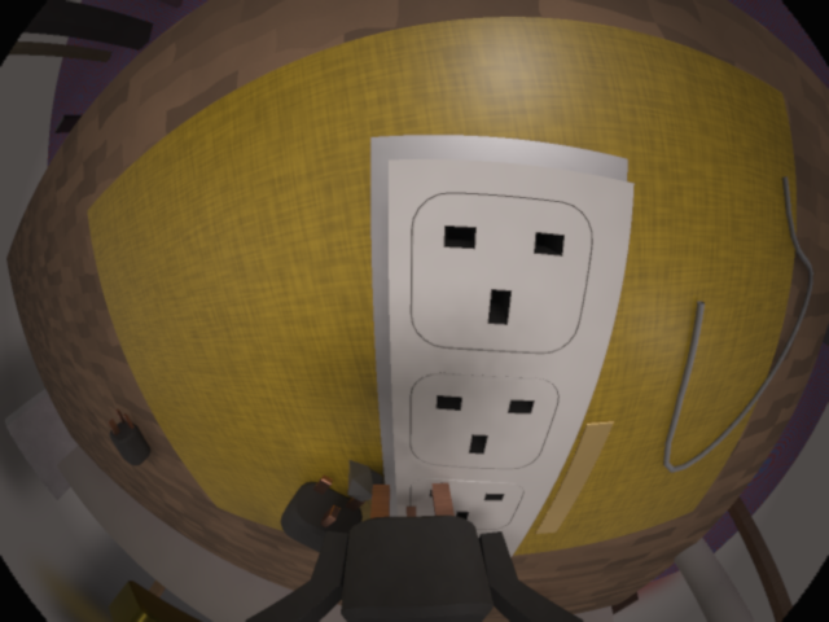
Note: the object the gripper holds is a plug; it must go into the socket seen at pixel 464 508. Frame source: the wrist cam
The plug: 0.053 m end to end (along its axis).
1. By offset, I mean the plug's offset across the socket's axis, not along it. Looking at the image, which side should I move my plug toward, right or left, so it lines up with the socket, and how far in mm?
Right, 21.8 mm
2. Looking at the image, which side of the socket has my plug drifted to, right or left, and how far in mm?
Left, 21.8 mm
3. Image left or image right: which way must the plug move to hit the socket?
Image right
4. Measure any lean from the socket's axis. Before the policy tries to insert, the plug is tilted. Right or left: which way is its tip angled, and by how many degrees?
Left, 11 degrees
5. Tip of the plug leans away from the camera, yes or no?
Yes
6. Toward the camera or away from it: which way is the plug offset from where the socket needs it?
Toward
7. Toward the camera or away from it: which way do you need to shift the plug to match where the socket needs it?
Away
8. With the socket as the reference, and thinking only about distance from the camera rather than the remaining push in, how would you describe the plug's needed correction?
Further from the camera
